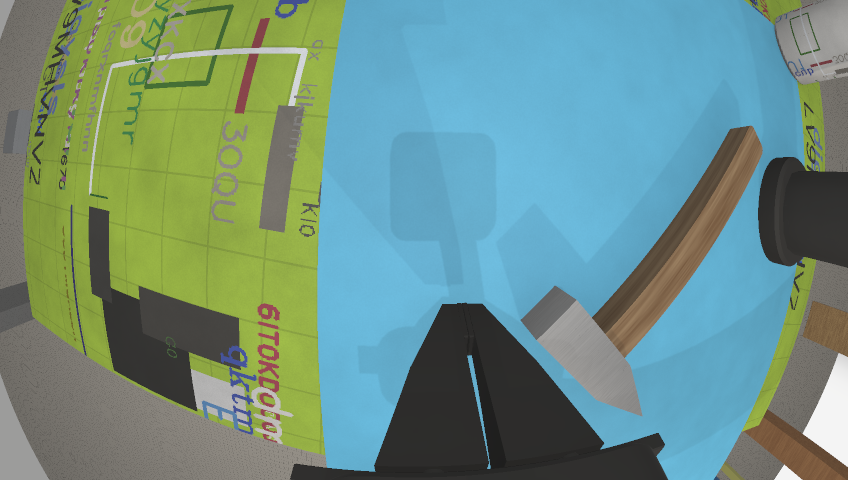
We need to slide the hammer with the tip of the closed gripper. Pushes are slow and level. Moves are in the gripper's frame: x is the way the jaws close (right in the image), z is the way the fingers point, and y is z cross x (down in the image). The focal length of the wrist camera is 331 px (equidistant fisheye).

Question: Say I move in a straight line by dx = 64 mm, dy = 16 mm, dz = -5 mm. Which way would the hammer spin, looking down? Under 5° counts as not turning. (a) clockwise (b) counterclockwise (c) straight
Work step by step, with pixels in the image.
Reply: The push goes from (461, 312) to (579, 336).
In the image, it goes mostly right.
The center of mass is at (602, 342).
The push's line passes through the center of mass.
Pushing right, through the center of mass, slides it with almost no turn.
Answer: c

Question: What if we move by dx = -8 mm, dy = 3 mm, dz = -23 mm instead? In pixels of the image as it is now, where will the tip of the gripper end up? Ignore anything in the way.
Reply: (446, 349)

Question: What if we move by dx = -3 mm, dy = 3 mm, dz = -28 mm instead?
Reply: (462, 357)

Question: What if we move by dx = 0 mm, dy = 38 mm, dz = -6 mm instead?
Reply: (457, 377)

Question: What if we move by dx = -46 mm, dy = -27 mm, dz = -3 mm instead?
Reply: (356, 264)

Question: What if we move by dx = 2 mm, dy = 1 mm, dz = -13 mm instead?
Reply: (468, 329)
